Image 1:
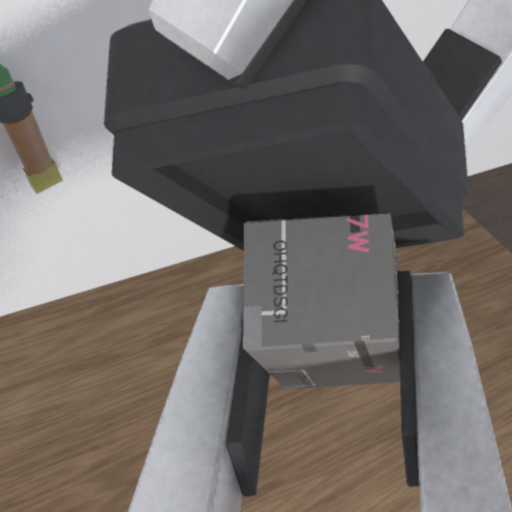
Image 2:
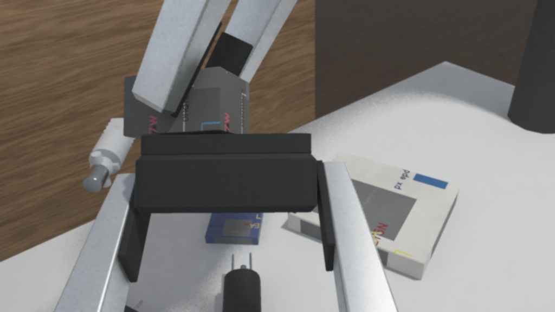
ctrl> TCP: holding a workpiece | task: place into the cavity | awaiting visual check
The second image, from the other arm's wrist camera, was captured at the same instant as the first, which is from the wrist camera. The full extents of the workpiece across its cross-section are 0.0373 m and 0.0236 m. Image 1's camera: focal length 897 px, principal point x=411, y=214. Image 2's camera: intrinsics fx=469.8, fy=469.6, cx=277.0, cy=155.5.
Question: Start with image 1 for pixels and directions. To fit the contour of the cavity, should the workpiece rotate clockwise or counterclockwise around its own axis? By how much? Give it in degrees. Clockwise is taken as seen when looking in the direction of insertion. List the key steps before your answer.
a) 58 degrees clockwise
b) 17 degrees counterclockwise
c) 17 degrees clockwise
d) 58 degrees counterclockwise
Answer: Across its leading end, its midline runs from x=268, y=255 to x=393, y=247
Matched to the cavity, that would run from x=273, y=260 to x=390, y=241
So it's rolled about 17° clockwise
Answer: b

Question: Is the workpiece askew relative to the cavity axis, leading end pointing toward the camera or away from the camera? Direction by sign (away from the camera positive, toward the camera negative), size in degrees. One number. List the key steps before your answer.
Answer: If it were straight, the workpiece would be seen about 72° from end-on
It's seen about 72° from end-on
Its rear end leans 72 - 72 = 0°
Answer: 0

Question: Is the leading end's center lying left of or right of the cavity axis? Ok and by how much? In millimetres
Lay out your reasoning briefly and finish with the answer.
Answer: Leading end at x=330, y=251, cavity at x=308, y=208
Gap along the axis ≈ 2.0 mm
Pushed straight in, it lands at x=330, y=240
Its miss has a component of 21.8 px right
Scale that way ≈ 5.83 px/mm
Offset = 21.8 / 5.83 = 3.7 mm
Answer: Right, 3.7 mm

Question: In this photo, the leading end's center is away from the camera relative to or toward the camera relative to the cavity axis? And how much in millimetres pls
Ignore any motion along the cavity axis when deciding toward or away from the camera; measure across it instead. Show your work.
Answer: Image 1: leading end at x=330, y=251, cavity at x=308, y=208
Image 2: leading end at x=188, y=137, cavity at x=233, y=141
Let g be the gap along the axis, d the offset away from image 1's camera, and s the offset to the right in image 1
s ≈ 3.7 mm
In image 1 it looks 7.8 mm out along the axis: 0.93 g + 0.36 d = 7.8
In image 2 it looks -16.2 mm across the axis (right is positive): -0.85 d - 0.53 s = -16.2
Solving: g = 1.9 mm, d = 16.8 mm
Answer: Away, 16.8 mm

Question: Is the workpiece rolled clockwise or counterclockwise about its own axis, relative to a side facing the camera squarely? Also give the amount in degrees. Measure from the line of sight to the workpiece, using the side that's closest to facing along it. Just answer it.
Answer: Counterclockwise, 6 degrees
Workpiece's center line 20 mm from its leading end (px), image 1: x=333, y=361
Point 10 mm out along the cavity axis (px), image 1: x=308, y=267
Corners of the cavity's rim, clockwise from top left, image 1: x=144, y=176, x=343, y=137, x=439, y=234, x=282, y=259
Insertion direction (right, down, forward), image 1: [-0.05, -0.94, 0.35]
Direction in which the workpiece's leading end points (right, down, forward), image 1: [-0.06, -0.94, 0.35]
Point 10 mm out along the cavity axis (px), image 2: x=233, y=113
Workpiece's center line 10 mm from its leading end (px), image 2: x=188, y=109
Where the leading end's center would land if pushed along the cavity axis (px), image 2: x=187, y=143
